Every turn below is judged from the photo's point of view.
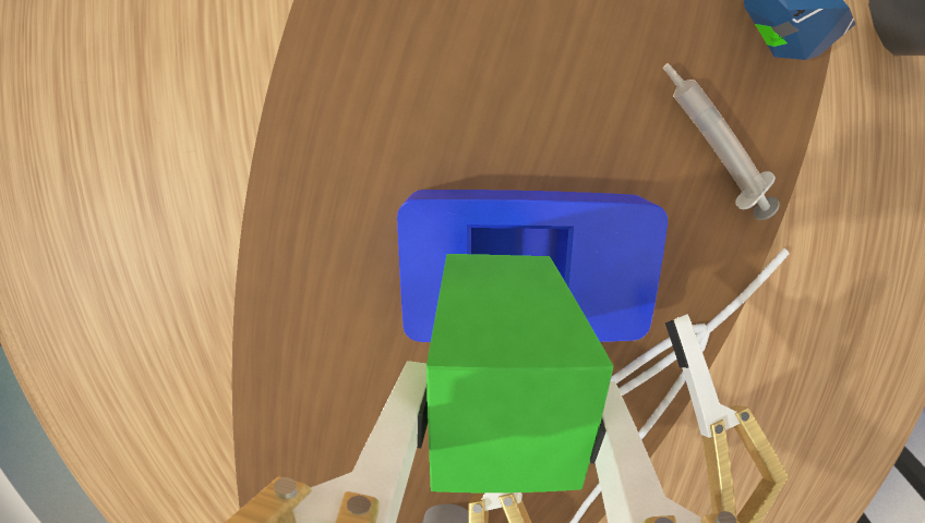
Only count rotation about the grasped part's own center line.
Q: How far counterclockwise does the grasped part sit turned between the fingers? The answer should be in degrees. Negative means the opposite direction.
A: 4
